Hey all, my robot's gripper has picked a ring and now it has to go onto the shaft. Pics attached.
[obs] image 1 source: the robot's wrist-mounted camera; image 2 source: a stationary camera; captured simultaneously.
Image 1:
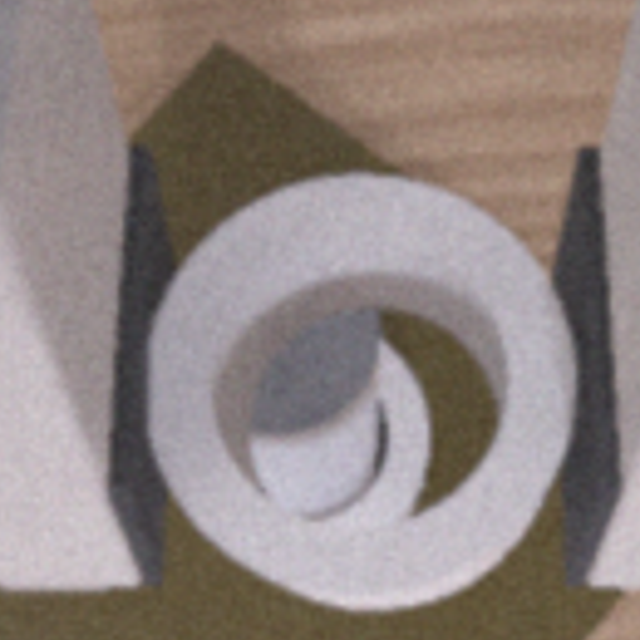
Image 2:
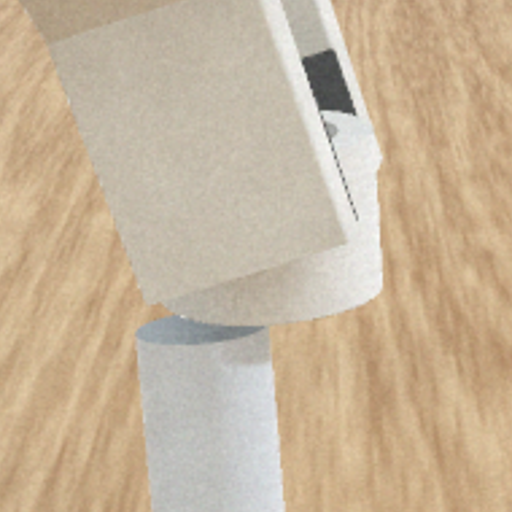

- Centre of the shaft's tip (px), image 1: (276, 334)
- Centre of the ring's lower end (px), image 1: (374, 428)
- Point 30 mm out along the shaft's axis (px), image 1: (245, 205)
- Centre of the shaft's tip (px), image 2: (202, 327)
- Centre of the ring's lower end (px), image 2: (272, 292)
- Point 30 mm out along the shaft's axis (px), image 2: (178, 57)
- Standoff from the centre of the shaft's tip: 1.8 mm
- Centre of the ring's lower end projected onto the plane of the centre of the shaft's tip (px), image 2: (273, 308)
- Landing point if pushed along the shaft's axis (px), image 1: (374, 433)

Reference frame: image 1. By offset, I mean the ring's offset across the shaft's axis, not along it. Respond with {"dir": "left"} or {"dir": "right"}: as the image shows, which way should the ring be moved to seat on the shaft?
{"dir": "left"}

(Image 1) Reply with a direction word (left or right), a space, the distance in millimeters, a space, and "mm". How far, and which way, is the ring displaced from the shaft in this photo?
right 6.8 mm

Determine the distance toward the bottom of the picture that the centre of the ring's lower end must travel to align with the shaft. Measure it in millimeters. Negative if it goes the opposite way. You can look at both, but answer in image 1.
-7.1

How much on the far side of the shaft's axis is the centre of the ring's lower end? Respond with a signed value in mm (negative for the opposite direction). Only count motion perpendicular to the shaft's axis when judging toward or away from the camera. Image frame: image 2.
5.7

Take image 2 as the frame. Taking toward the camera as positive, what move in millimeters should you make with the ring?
5.7 mm
